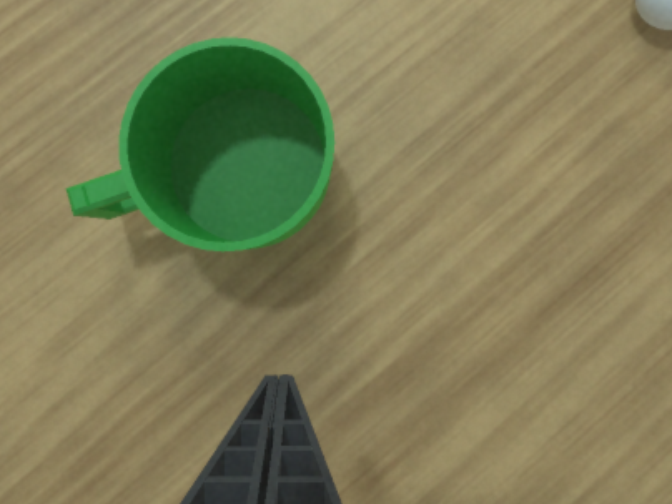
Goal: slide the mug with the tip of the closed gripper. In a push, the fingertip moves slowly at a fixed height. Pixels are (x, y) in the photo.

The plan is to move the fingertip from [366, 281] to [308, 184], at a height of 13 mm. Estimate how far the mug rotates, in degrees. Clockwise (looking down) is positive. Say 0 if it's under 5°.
-9
